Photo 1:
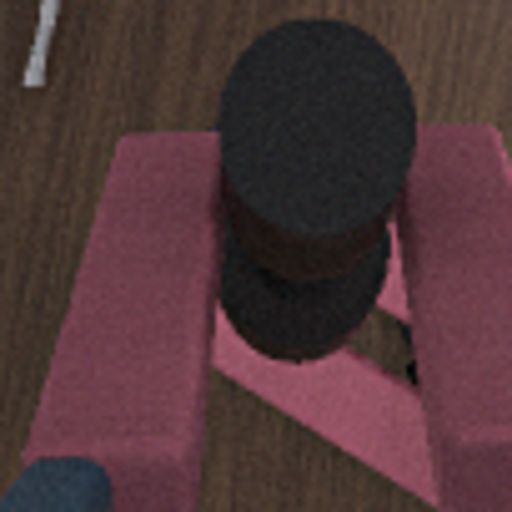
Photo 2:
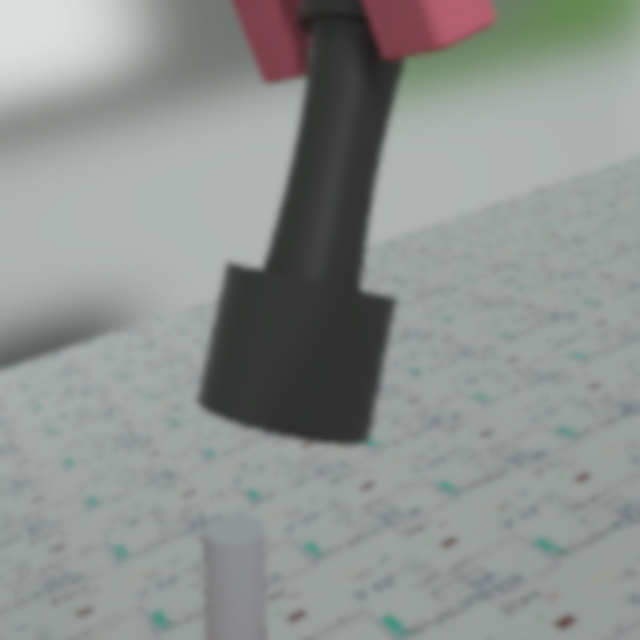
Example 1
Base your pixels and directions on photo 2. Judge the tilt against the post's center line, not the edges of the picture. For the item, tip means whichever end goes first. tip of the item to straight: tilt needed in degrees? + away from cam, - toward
+12.6°

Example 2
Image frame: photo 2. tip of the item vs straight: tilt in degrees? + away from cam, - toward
-12.6°

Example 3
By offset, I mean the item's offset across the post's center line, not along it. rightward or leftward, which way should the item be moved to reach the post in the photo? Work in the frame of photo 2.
leftward

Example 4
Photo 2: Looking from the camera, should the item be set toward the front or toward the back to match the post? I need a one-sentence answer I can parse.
It should be set toward the front.

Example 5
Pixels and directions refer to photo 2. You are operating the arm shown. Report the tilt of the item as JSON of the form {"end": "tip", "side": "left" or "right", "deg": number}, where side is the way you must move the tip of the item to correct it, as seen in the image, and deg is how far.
{"end": "tip", "side": "right", "deg": 12.5}

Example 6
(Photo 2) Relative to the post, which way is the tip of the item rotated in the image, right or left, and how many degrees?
Left, 12.5 degrees
